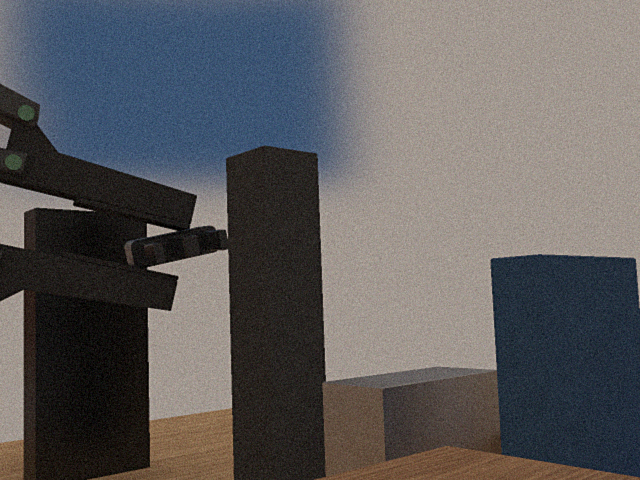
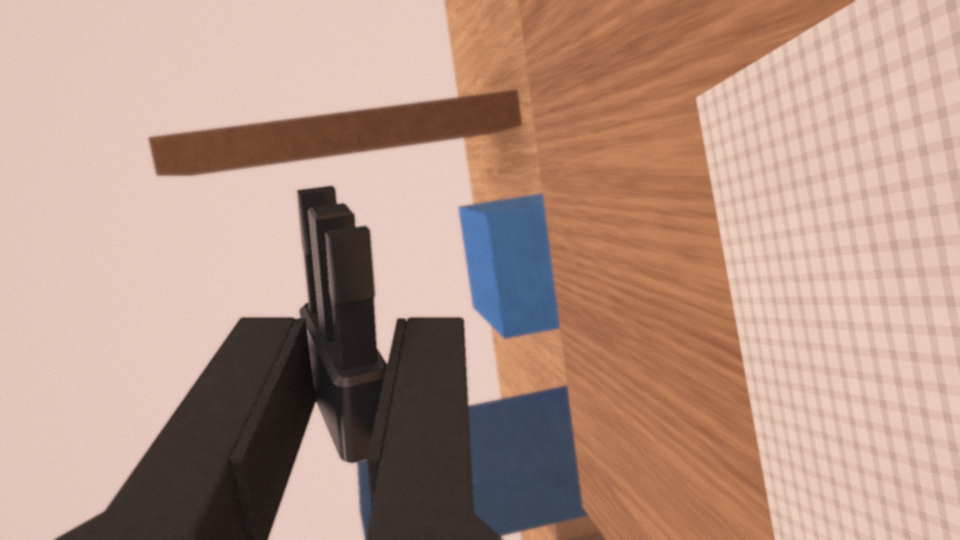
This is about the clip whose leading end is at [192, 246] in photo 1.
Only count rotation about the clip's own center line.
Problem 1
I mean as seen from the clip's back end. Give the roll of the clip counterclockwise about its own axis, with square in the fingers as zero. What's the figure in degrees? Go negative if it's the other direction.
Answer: -25.0
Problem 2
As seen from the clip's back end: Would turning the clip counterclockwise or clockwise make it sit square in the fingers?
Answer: counterclockwise
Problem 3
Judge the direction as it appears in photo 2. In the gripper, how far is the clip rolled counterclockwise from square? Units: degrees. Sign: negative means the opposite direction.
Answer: 25.0
